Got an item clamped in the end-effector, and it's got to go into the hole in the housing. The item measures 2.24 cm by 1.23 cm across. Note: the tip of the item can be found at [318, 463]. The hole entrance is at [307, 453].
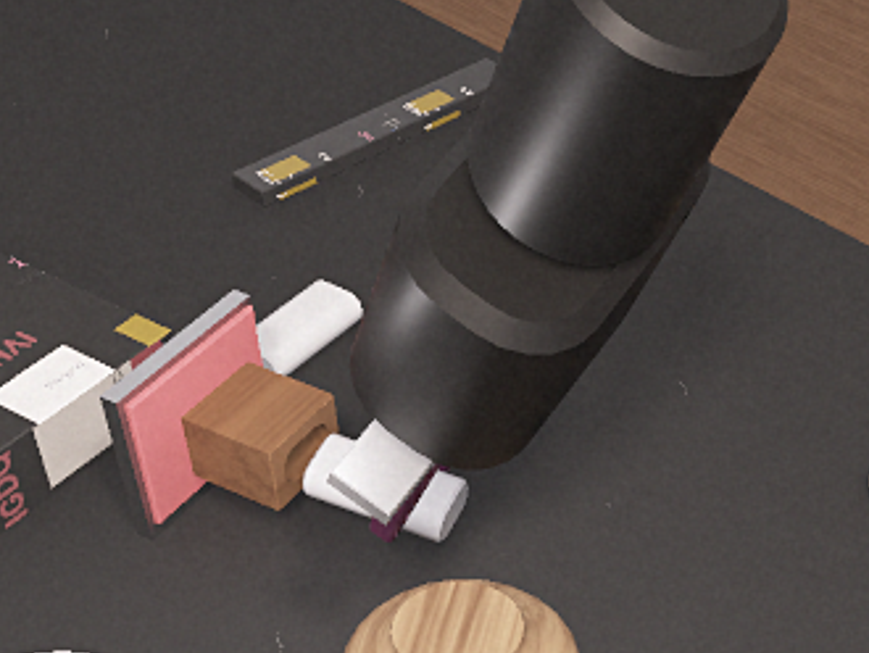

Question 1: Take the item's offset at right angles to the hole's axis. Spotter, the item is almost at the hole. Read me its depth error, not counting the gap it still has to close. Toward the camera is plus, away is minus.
-3.3 mm

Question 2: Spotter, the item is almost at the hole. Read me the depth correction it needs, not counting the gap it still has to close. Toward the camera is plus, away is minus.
+3.3 mm

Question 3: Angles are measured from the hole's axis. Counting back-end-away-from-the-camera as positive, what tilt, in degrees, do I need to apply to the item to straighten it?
-10 degrees

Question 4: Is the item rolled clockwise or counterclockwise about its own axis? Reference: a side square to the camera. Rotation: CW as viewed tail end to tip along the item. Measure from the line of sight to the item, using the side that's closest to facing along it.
clockwise

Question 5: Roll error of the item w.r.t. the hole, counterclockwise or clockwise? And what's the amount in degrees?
9° counterclockwise

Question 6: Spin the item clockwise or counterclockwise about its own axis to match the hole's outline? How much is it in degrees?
9° clockwise
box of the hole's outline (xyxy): [284, 424, 329, 481]
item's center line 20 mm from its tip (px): [376, 484]
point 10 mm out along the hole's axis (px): [333, 463]
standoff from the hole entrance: 3.0 mm
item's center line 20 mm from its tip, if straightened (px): [371, 484]
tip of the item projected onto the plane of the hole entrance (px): [310, 459]
